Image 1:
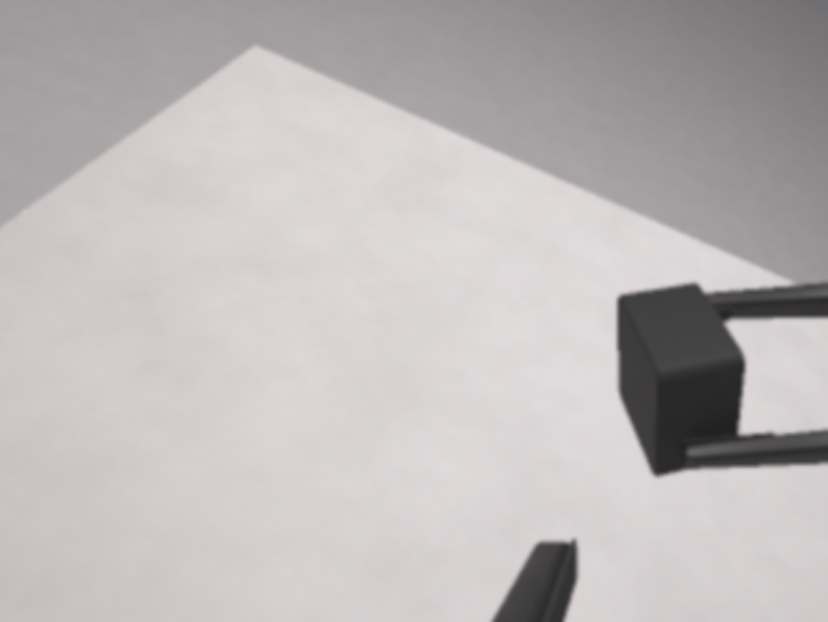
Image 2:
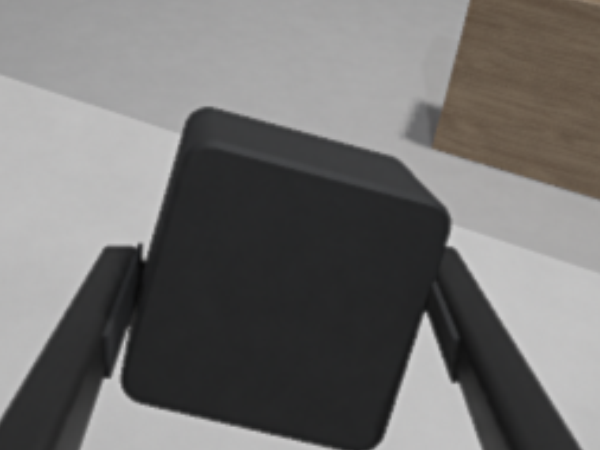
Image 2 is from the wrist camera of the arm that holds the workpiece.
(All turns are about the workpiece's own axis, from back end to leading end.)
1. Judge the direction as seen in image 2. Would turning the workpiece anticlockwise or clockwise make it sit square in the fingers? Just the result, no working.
Anticlockwise
